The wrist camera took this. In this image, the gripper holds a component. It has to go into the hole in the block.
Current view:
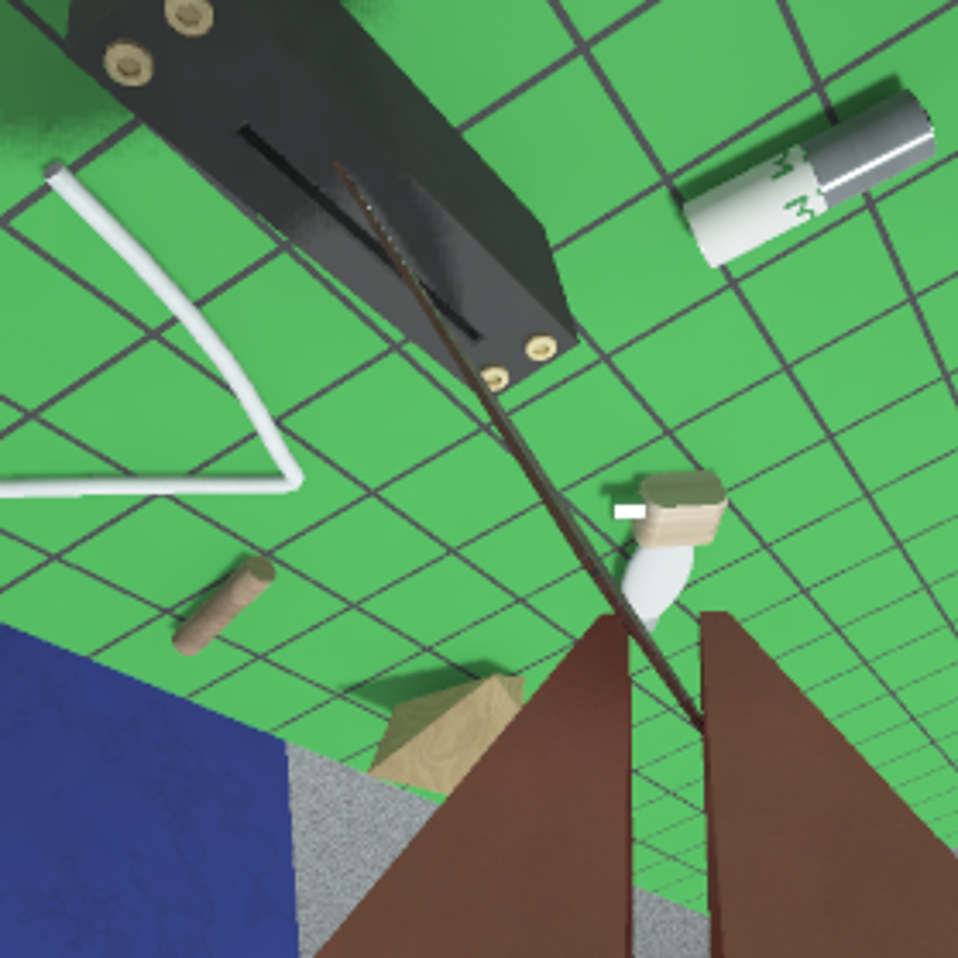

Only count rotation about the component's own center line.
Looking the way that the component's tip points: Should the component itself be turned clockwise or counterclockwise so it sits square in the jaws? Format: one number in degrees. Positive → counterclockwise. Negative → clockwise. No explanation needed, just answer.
-22
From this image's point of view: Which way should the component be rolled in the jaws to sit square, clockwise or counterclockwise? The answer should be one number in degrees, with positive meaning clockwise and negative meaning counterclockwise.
22
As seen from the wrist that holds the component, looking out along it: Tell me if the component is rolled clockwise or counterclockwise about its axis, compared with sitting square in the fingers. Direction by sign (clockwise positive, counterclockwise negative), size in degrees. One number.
-22
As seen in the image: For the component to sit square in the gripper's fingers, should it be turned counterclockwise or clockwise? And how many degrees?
clockwise, 22°
